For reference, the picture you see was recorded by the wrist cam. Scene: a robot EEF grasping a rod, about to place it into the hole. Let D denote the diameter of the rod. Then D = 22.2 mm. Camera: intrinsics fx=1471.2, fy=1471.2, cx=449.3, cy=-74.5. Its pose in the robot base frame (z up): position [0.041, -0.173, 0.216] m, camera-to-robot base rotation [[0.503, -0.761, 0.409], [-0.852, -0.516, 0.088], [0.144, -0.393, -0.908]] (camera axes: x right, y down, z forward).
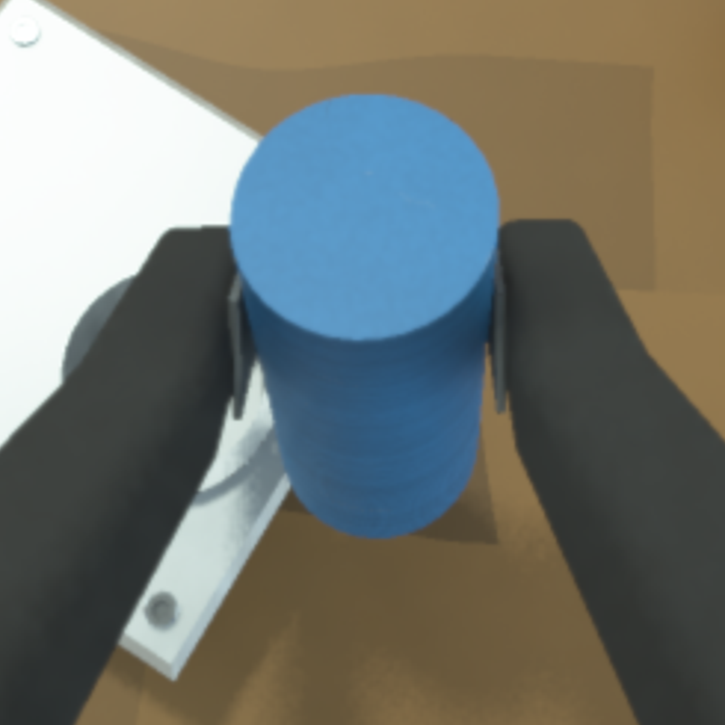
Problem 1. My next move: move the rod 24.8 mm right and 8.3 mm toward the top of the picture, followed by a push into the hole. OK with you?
No. That move goes the wrong way. Swing the rod's upper end 7° right and 14° toward the bottom of the picture, pivoting on its tip. Shift the rod 24.8 mm left and 8.3 mm toward the top of the picture. Then guide it straight in.
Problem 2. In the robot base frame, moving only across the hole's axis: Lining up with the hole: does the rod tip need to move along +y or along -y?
+y
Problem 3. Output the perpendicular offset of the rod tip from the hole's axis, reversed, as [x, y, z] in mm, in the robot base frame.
[-5.5, 25.6, 0.0]
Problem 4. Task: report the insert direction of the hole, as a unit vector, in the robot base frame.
[0.00, 0.00, -1.00]
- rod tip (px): [379, 435]
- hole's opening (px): [165, 370]
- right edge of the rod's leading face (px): [478, 432]
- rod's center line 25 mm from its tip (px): [374, 350]
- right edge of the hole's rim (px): [267, 372]
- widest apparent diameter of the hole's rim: 215 px
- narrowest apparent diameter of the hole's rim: 201 px
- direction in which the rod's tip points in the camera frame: [-0.02, 0.61, 0.79]
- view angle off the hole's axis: 7°
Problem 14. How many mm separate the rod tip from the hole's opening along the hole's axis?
Unclear when looking along the axis: about 10 to 30 mm. A side view would settle it.
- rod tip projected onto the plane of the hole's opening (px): [367, 444]
